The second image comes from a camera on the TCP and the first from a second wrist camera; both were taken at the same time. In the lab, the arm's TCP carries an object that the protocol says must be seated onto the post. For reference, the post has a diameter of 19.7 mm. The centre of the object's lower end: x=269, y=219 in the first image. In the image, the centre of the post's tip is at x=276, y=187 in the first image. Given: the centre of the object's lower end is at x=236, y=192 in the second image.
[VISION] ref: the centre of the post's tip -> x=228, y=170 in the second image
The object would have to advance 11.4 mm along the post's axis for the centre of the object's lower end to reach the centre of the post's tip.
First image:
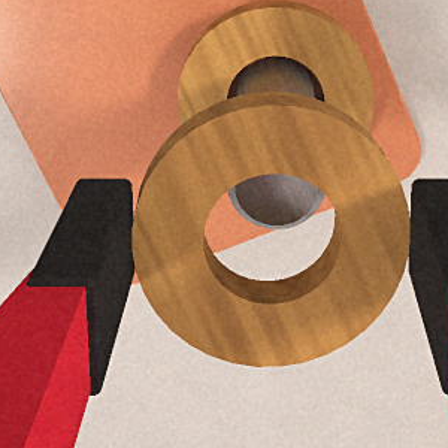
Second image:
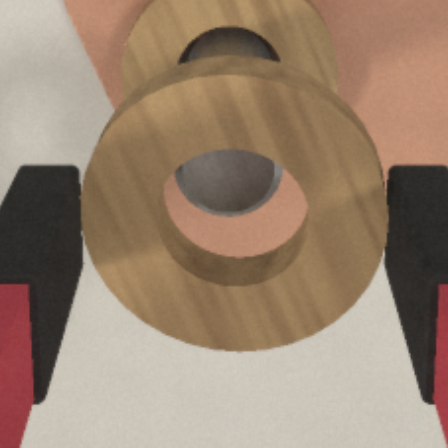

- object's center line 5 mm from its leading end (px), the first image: x=271, y=230
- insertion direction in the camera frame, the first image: [0.00, -0.23, 0.97]
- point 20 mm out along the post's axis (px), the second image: x=227, y=223
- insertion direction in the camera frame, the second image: [0.00, -0.23, 0.97]
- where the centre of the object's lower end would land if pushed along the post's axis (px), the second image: x=236, y=164
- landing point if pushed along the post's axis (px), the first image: x=269, y=192
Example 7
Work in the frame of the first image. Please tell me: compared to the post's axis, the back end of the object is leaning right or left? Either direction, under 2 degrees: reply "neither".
right
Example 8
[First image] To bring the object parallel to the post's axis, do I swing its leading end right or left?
right
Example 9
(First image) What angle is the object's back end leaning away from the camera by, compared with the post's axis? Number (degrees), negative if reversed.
-3
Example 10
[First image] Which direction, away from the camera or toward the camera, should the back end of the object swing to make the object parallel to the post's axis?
away
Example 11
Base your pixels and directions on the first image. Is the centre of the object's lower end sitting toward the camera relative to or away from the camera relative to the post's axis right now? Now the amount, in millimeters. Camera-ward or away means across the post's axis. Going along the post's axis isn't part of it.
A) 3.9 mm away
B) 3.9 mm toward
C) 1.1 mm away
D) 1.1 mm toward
C
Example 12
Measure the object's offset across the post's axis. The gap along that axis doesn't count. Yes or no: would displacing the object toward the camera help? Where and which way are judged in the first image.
Yes
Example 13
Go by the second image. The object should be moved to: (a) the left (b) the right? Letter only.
a
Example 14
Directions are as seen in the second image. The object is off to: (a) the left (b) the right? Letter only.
b
